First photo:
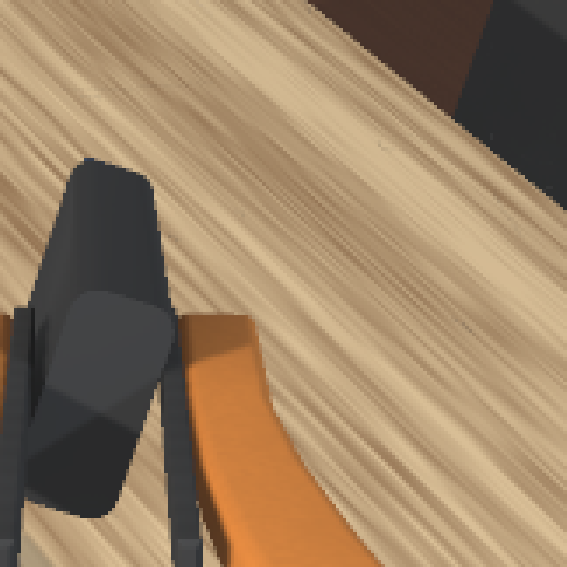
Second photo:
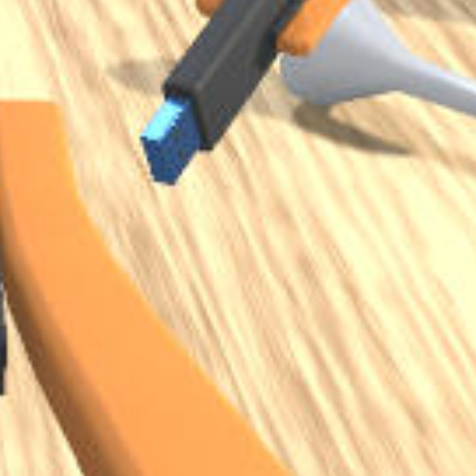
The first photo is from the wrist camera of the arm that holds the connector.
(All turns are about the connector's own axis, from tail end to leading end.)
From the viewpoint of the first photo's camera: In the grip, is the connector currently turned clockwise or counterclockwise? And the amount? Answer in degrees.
Clockwise, 18 deg
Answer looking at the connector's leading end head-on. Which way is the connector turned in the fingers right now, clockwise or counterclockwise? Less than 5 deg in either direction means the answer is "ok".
Counterclockwise
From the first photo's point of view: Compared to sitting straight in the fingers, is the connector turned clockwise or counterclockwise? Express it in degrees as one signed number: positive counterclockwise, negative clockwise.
-18
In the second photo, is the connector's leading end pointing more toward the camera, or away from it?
Toward
